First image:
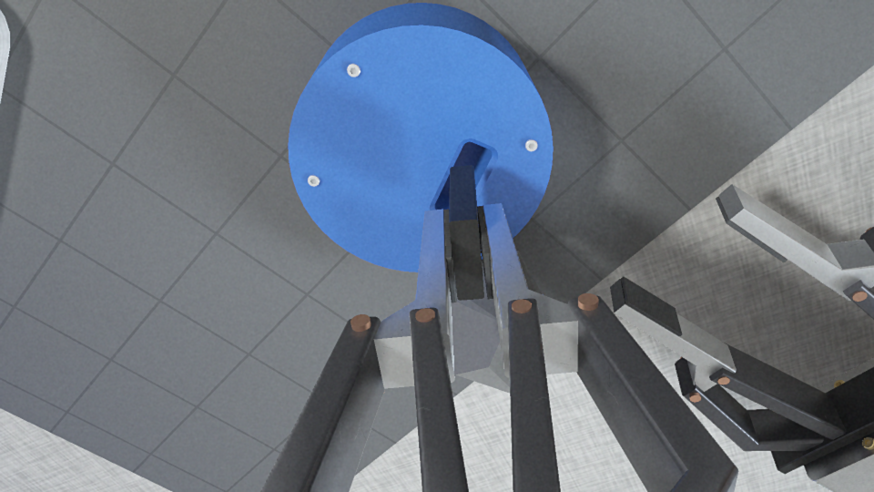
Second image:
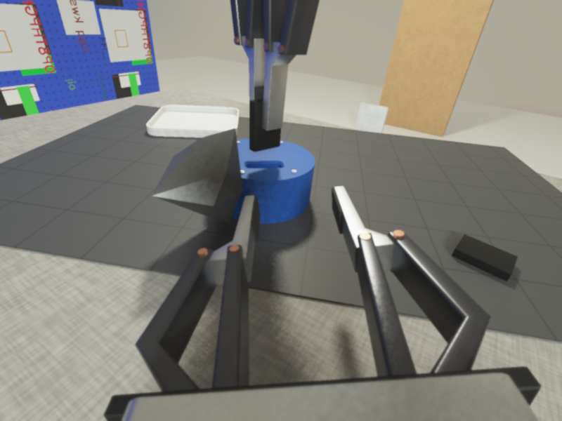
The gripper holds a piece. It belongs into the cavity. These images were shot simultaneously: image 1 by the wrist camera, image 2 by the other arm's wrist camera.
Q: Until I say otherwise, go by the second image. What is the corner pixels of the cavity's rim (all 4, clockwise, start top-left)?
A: x=246, y=161, x=280, y=161, x=282, y=167, x=247, y=167

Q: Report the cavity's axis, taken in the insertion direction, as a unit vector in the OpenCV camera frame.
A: [-0.07, 0.83, 0.55]

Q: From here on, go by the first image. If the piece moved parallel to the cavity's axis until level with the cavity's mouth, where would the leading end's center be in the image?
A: x=463, y=183

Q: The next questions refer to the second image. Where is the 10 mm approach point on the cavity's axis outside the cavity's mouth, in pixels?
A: x=264, y=153

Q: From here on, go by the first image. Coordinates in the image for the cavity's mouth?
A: x=462, y=183

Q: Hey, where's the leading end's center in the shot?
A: x=465, y=202

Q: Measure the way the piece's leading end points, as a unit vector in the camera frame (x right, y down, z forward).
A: [0.02, -0.51, 0.86]

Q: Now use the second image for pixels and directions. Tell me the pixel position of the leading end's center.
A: x=264, y=147

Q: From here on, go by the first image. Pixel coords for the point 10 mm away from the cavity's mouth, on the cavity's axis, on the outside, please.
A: x=464, y=195

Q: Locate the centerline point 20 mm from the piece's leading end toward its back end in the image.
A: x=466, y=230

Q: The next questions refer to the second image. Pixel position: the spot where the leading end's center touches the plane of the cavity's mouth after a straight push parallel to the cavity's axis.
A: x=264, y=164

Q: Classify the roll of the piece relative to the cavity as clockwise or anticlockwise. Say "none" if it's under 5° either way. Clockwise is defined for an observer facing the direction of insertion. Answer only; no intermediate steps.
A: Anticlockwise

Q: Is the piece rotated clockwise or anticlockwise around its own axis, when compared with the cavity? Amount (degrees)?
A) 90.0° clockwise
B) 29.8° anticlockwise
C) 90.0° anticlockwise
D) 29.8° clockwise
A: B

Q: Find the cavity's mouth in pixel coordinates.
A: x=264, y=164

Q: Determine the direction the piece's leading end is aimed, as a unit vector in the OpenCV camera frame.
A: [-0.06, 0.85, 0.52]

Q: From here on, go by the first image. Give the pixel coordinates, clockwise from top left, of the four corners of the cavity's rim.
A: x=466, y=141, x=495, y=153, x=459, y=222, x=432, y=211

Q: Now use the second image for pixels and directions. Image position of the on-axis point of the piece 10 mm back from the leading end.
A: x=265, y=136
